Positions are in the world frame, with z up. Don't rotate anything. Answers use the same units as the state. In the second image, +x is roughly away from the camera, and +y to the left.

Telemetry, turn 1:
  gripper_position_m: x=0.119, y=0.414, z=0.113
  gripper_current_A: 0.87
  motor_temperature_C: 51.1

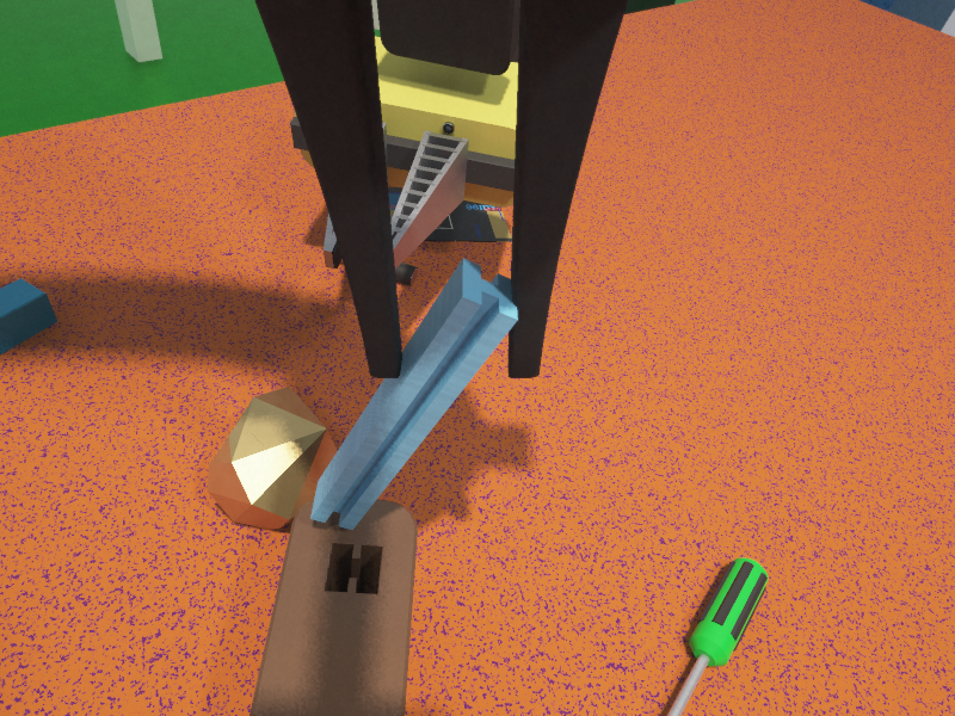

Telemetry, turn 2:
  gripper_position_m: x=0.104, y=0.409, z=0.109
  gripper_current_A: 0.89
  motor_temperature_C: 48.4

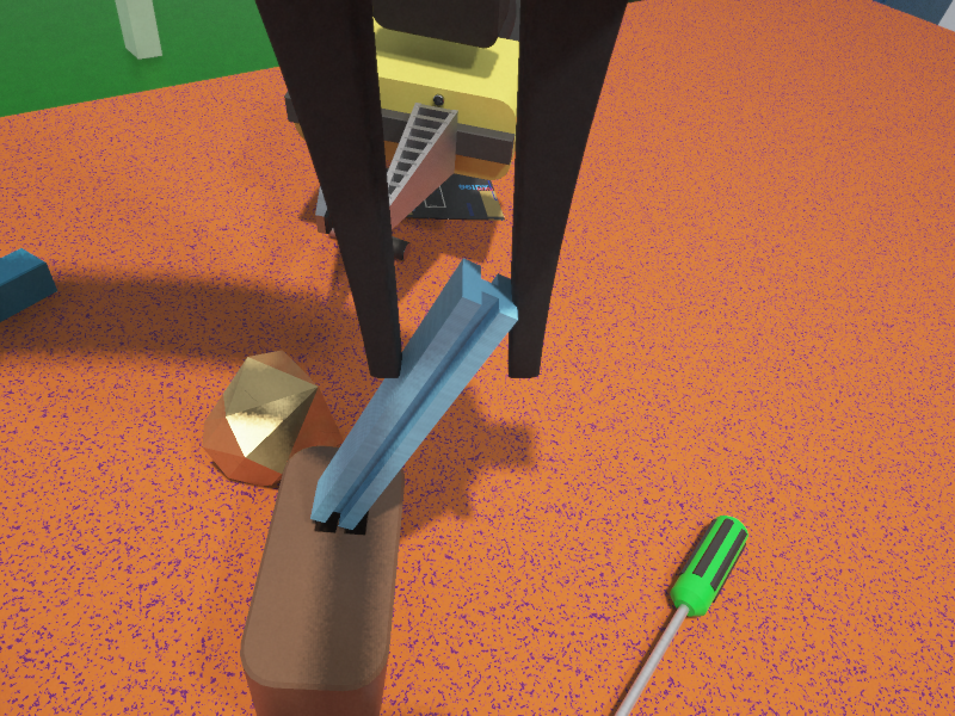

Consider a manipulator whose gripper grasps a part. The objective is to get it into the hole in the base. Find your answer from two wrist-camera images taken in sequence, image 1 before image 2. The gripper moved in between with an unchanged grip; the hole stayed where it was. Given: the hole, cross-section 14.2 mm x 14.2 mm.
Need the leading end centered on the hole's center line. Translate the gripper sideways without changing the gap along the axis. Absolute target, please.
x=0.104, y=0.407, z=0.109
